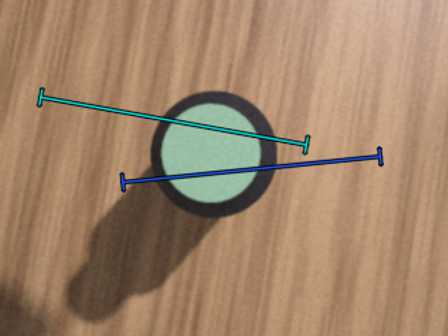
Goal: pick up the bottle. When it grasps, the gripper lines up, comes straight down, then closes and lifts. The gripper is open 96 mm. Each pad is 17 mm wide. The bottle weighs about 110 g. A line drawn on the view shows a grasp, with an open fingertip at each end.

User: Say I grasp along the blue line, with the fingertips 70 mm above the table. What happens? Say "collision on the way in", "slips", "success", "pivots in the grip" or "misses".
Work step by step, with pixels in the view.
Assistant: Open fingertips: (122, 182) and (380, 156)
Way in: clear.
The fingers overlap it by 38 mm from their tips.
Width at the pads: 46 mm
Once gripped, the pads press on it head-on.
Weight: about 110 g
Center of mass: (215, 154), 7 mm horizontally from the middle of where it's gripped
The pads can hold that.
Answer: success
